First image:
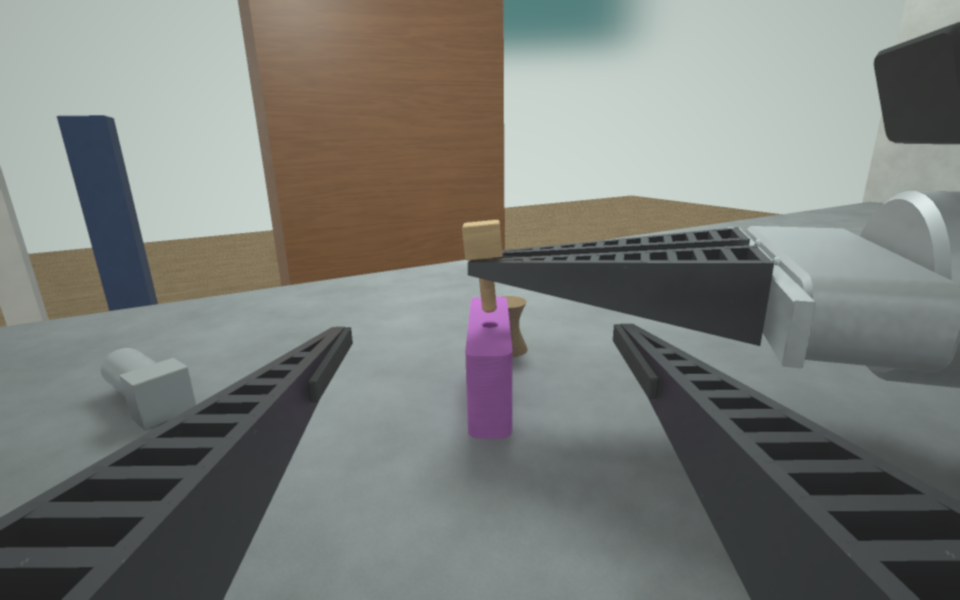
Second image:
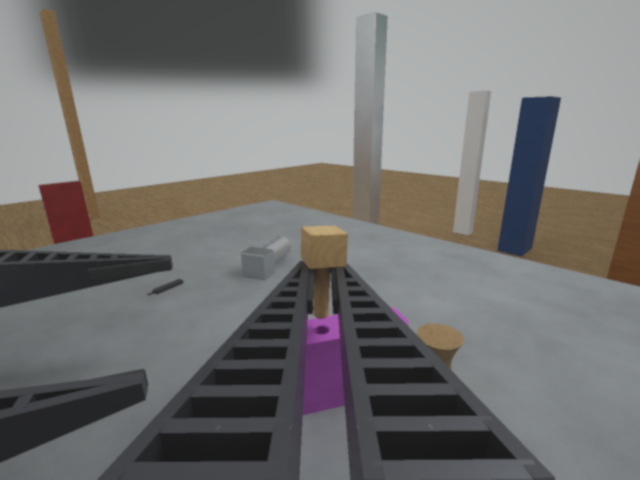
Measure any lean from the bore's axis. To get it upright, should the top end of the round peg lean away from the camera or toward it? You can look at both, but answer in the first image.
toward

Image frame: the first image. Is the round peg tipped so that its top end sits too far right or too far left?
left

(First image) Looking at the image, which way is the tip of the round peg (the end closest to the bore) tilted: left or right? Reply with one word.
right

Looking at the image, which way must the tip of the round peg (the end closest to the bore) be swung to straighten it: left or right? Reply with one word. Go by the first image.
left
